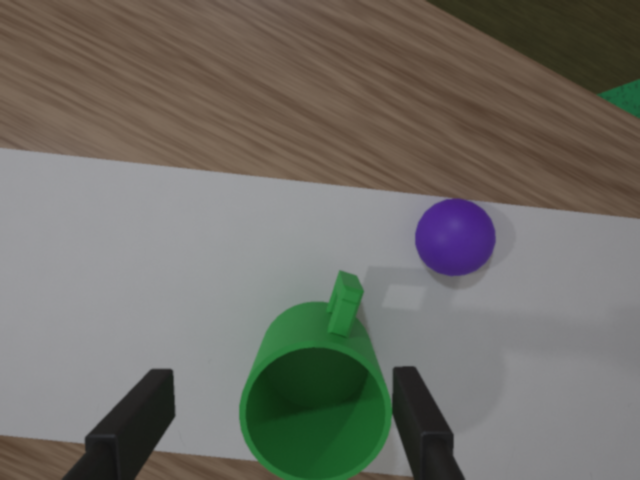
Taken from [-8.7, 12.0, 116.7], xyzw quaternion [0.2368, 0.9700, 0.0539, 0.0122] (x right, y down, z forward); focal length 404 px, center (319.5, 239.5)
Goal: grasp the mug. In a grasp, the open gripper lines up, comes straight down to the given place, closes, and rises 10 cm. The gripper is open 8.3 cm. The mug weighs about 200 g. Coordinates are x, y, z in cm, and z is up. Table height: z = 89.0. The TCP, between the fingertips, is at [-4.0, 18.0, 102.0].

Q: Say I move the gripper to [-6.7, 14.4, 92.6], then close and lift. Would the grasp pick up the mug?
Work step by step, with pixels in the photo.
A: Open fingertips: [239, 248] and [377, 246]
Their height above the table: 3.6 cm
Way in: clear.
Between the pads: nothing. They close 0.8 cm to the side of it.
Answer: No.

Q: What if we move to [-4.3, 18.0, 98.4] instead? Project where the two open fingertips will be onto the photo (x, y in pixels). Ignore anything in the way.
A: [206, 353] and [382, 352]

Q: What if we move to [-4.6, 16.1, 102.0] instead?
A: [164, 344] and [384, 342]
